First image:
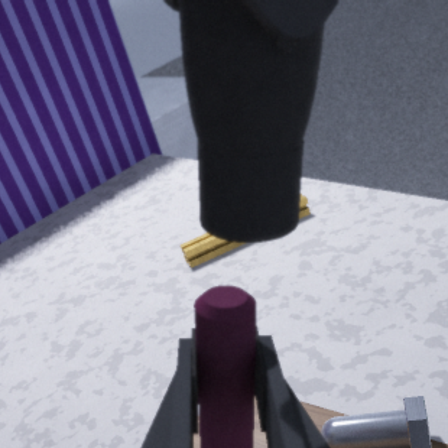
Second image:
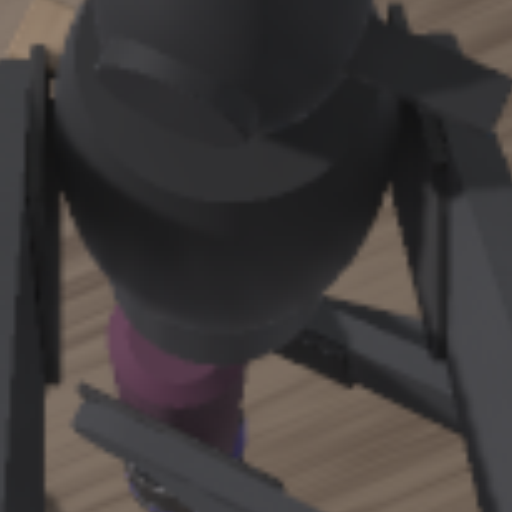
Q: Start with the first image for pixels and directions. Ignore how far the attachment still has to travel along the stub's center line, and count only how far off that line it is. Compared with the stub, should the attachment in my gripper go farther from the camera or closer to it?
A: It should go farther from the camera.

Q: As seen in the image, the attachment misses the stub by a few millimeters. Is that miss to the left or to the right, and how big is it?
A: To the right, 4.9 mm

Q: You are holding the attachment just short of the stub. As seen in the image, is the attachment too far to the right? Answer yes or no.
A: Yes
